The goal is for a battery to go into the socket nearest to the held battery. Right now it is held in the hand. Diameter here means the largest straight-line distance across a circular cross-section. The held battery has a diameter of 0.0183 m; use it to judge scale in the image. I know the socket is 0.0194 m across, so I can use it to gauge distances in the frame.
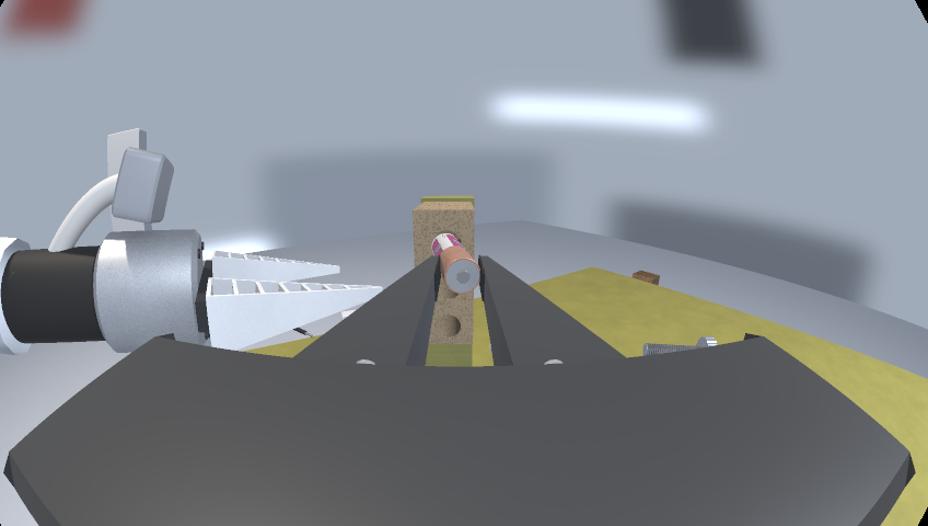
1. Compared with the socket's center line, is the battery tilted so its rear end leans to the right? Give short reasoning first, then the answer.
Tip at (445, 246)
50 mm back along its center line: (457, 267)
If it were straight, that would be at (441, 267)
The difference has a component of 16.7 px to the right
At about 1.91 px/mm, that's 16.7 / 1.91 = 8.7 mm
Its rear end leans asin(8.7 / 50) = 10° that way, so its tip points to the left
=> yes
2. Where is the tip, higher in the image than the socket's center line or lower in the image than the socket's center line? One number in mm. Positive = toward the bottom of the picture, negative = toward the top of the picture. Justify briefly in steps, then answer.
Tip at (445, 246), socket at (446, 244)
Gap along the axis ≈ 5.9 mm
Pushed straight in, it lands at (445, 244)
Its miss has a component of 0.5 px toward the bottom of the picture
Scale that way ≈ 1.42 px/mm
Offset = 0.5 / 1.42 = 0.4 mm
=> 0.4
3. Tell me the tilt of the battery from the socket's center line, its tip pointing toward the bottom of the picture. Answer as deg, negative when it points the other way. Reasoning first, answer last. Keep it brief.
Tip at (445, 246)
50 mm back along its center line: (457, 267)
If it were straight, that would be at (441, 267)
The difference has a component of 0.8 px toward the bottom of the picture
At about 1.84 px/mm, that's 0.8 / 1.84 = 0.4 mm
Its rear end leans asin(0.4 / 50) = 0° that way
=> 0
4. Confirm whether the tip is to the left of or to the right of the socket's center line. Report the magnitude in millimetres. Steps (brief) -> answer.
Tip at (445, 246), socket at (446, 244)
Gap along the axis ≈ 5.9 mm
Pushed straight in, it lands at (445, 244)
Its miss has a component of 1.4 px to the left
Scale that way ≈ 1.45 px/mm
Offset = 1.4 / 1.45 = 1.0 mm
=> left, 1.0 mm
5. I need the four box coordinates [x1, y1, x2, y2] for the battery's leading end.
[431, 233, 458, 259]
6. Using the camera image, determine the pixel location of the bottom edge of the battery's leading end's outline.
(445, 259)
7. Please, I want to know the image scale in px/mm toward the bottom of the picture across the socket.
1.4
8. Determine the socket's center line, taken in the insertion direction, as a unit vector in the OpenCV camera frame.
[0.00, -0.27, 0.96]
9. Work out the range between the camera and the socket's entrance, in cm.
22.6 cm
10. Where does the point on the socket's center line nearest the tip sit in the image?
(446, 245)
